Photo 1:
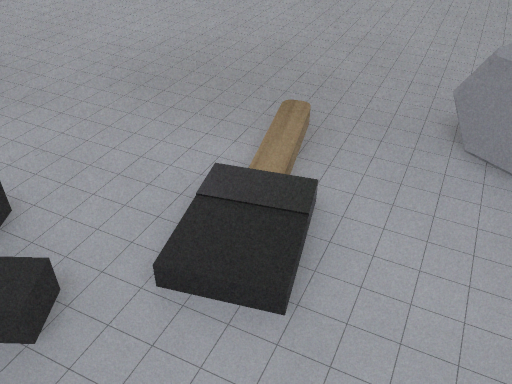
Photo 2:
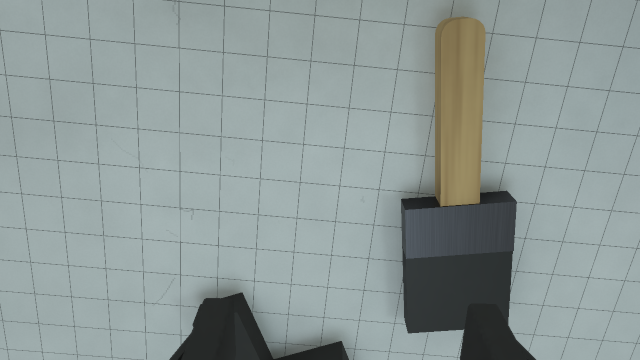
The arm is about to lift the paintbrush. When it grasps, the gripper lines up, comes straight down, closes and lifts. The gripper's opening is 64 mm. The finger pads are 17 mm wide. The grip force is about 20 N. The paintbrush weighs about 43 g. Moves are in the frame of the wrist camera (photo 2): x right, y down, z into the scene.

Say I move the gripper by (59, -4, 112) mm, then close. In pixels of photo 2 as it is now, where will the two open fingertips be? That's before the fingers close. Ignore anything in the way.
(389, 253) and (515, 256)

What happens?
It's held firmly, and lifts cleanly.
